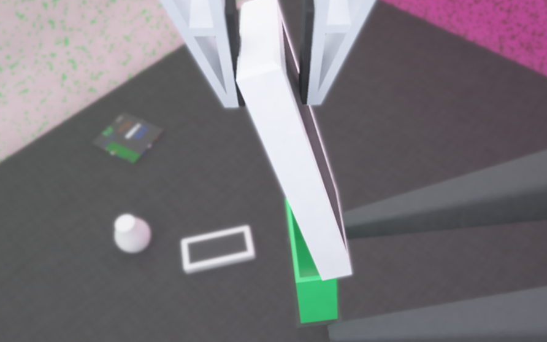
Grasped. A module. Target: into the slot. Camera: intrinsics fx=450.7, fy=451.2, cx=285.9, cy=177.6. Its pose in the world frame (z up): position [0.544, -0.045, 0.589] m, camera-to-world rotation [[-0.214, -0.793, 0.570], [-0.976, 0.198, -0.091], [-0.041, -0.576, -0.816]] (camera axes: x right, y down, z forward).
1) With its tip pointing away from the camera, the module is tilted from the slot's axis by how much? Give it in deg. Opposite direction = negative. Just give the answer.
2
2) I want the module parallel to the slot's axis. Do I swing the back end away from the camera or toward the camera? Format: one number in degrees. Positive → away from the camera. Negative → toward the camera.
2
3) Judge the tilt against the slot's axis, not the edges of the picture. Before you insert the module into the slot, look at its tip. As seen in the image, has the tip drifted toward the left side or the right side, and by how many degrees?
The right side, 12 degrees
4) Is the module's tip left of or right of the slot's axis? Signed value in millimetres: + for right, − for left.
7
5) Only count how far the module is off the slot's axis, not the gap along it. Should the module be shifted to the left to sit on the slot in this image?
Yes
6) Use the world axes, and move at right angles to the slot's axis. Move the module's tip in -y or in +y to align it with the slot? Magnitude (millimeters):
5 mm +y
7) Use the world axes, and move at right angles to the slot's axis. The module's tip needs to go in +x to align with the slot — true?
Yes
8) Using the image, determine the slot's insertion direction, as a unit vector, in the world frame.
[-0.23, 0.00, -0.97]
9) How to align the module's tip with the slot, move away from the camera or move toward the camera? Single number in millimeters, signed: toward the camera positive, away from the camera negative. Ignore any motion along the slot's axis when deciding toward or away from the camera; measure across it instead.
-8
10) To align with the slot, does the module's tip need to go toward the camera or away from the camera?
Away
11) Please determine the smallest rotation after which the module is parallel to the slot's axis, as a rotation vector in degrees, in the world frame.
[11, 0, -3]
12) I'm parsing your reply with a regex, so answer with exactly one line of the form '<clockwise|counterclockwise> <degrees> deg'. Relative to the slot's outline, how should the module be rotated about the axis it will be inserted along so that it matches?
counterclockwise 3 deg
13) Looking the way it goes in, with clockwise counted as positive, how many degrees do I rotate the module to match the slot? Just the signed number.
-3
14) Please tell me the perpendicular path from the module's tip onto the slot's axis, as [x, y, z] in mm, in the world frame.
[8.9, 5.4, -2.1]
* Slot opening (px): [308, 233]
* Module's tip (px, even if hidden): [331, 233]
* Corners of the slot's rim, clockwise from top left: [289, 199], [316, 196], [331, 273], [299, 277]
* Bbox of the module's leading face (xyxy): [316, 195, 348, 278]
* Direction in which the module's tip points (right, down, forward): [0.29, 0.69, 0.66]
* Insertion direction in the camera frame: [0.09, 0.74, 0.66]
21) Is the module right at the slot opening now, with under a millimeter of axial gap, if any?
No
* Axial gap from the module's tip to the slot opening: 8 mm
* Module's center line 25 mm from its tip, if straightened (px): [328, 172]
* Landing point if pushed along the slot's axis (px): [331, 251]
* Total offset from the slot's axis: 11 mm
